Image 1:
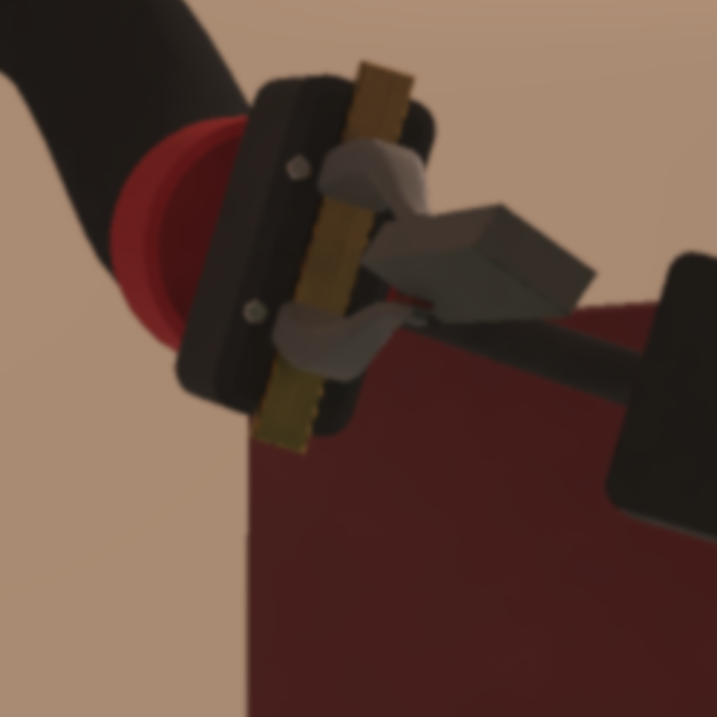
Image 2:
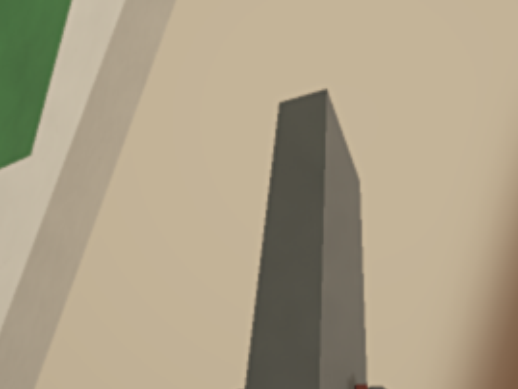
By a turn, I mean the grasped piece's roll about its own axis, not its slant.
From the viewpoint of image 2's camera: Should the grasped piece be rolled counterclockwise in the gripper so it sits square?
no
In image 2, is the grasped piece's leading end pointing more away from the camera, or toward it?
away
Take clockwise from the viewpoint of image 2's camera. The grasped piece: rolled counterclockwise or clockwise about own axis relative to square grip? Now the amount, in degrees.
19 deg counterclockwise
